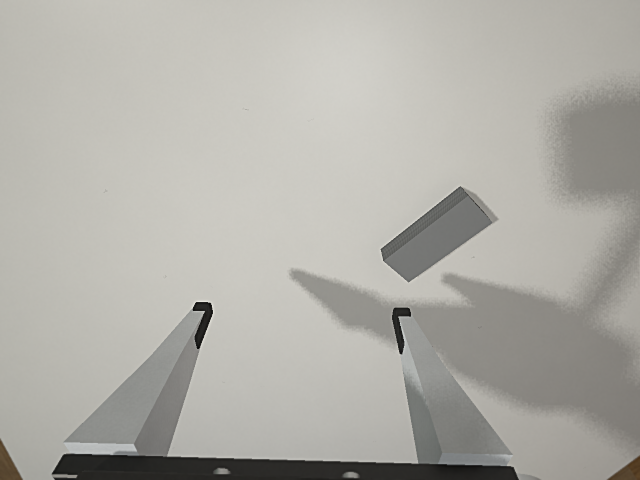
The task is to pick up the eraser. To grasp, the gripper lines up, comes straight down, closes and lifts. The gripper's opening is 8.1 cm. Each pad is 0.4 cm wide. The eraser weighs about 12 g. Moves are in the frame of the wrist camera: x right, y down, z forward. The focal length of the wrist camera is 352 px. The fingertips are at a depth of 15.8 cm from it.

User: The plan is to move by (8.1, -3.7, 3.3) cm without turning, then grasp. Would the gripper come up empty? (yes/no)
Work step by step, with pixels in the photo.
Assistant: Open fingertips: (379, 228) and (528, 232)
Their height above the table: 0.5 cm
Way in: clear.
The fingers overlap it by 0.7 cm from their tips.
Width at the pads: 3.3 cm
Once gripped, the pads press on it about 15° from head-on.
Weight: about 12 g
Center of mass: (433, 236), 0.5 cm horizontally from the middle of where it's gripped
The pads can hold that.
Answer: no
